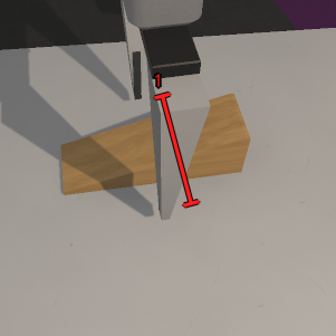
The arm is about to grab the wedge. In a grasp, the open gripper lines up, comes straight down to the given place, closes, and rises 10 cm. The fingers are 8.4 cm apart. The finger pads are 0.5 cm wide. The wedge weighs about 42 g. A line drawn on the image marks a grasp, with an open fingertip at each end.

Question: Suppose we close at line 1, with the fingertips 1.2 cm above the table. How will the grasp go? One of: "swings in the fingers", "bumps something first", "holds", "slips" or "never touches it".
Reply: holds
